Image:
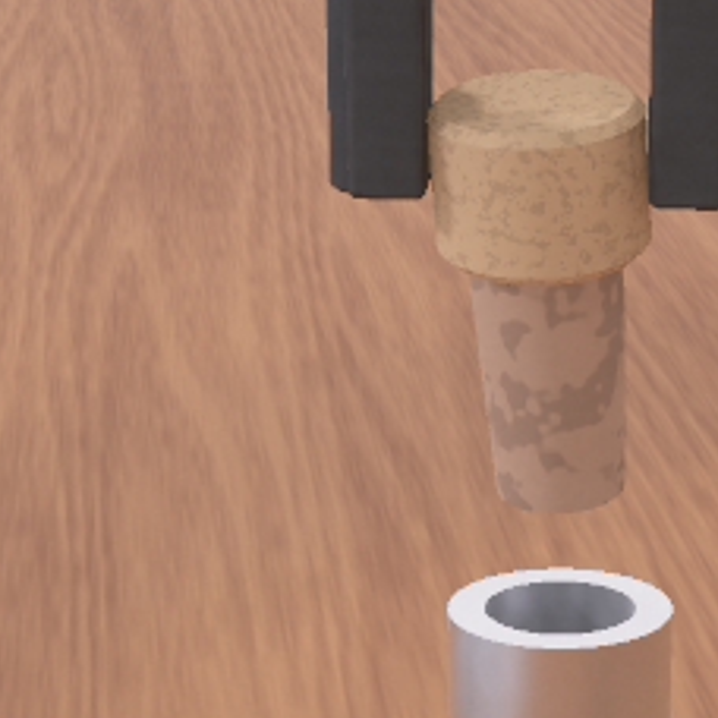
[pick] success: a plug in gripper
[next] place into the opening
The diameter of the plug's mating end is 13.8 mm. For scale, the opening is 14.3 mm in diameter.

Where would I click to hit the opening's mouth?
[560, 607]
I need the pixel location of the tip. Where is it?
[561, 485]
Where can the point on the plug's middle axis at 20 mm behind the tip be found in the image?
[548, 287]
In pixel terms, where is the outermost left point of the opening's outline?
[484, 607]
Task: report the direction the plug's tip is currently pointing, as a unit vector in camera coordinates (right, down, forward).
[0.00, 0.86, 0.51]
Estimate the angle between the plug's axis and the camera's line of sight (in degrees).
64°
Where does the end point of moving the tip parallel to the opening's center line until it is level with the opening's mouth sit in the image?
[561, 593]
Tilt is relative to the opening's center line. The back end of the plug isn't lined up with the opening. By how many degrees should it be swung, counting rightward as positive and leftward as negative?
+3°
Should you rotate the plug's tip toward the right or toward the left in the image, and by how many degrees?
Toward the left, 3°
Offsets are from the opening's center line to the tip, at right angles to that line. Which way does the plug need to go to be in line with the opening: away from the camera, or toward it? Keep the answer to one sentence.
It needs to go toward the camera.
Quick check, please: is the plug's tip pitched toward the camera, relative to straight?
No
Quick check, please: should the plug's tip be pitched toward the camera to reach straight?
Yes
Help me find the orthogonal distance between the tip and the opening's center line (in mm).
3.7 mm
